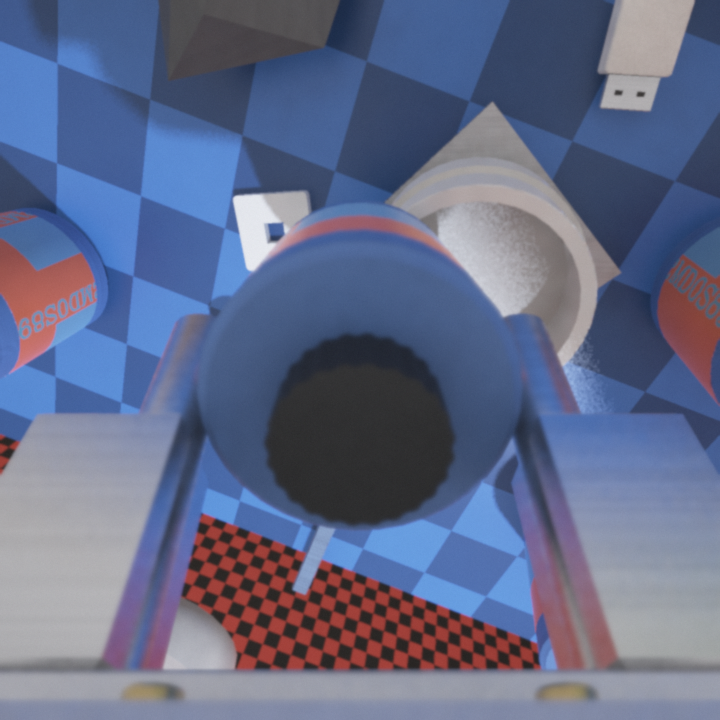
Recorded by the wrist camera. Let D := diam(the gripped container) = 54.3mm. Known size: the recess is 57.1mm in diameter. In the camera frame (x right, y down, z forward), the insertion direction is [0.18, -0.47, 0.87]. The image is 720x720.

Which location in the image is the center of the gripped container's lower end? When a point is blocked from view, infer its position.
[359, 299]
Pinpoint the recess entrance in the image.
[473, 305]
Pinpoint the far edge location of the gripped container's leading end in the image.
[347, 378]
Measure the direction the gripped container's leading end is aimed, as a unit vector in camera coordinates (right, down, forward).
[0.00, -0.39, 0.92]
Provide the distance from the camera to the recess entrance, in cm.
14.5 cm
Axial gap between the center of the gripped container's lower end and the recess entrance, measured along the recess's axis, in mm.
5.2 mm
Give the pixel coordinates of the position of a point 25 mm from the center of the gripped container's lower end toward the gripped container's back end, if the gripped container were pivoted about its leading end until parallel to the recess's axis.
[341, 336]
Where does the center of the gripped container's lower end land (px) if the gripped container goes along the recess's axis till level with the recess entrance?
[363, 292]
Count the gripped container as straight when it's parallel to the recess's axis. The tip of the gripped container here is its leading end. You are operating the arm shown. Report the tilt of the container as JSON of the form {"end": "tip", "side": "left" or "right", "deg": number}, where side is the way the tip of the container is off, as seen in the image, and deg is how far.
{"end": "tip", "side": "left", "deg": 10}
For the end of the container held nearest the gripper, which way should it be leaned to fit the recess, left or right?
left
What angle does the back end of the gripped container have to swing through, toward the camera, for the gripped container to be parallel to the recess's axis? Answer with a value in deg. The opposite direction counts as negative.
-7
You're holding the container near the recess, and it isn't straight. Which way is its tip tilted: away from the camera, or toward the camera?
away
